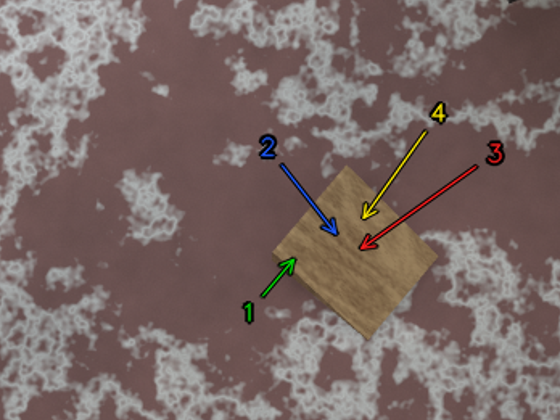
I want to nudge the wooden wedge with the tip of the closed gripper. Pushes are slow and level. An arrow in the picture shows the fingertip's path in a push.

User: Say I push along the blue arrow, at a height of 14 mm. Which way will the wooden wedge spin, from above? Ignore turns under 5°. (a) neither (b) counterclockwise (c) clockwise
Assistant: a
